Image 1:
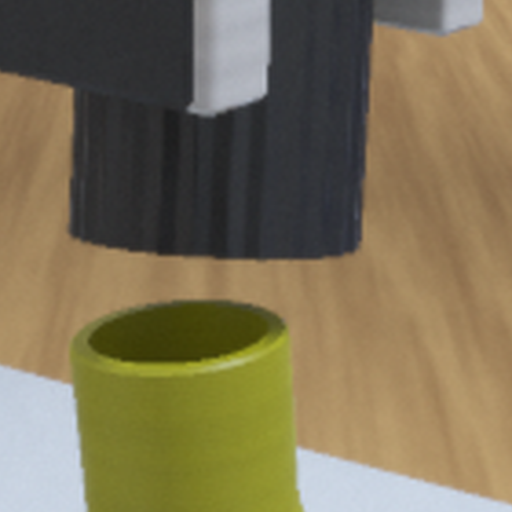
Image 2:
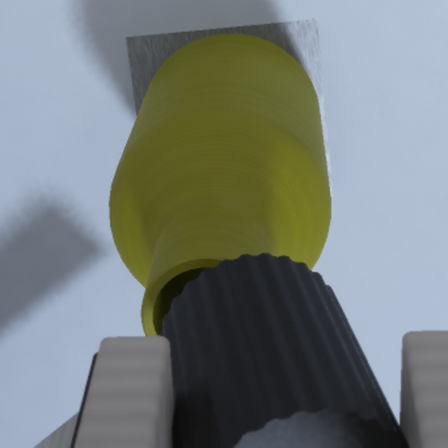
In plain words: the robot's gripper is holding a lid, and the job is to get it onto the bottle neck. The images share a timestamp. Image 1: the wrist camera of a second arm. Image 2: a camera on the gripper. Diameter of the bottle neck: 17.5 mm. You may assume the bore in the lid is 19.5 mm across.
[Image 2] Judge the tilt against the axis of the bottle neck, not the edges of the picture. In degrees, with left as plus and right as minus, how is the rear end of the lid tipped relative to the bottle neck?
-12°
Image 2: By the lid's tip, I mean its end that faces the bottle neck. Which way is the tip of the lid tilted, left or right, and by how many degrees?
Left, 12 degrees
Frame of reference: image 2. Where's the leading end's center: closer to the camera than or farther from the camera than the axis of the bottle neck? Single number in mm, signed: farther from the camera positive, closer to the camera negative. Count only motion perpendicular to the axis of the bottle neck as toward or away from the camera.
-1.1
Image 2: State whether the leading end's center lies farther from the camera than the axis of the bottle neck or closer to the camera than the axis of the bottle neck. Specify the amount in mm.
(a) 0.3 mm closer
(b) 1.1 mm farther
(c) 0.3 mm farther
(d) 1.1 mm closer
d
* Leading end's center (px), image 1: (214, 240)
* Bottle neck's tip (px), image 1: (178, 332)
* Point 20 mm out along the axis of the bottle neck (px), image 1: (157, 84)
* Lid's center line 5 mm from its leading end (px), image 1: (217, 178)
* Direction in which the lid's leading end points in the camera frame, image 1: [-0.04, 0.99, 0.14]
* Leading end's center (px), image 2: (251, 339)
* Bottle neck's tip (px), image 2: (207, 317)
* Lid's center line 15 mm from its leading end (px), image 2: (276, 418)
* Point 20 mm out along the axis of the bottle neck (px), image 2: (194, 419)
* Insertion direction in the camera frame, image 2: [-0.01, -0.22, 0.98]
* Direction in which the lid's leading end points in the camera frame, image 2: [-0.21, -0.21, 0.95]
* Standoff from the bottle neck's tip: 5.9 mm
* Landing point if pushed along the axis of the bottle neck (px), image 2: (252, 312)
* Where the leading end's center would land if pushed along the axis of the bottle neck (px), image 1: (219, 309)
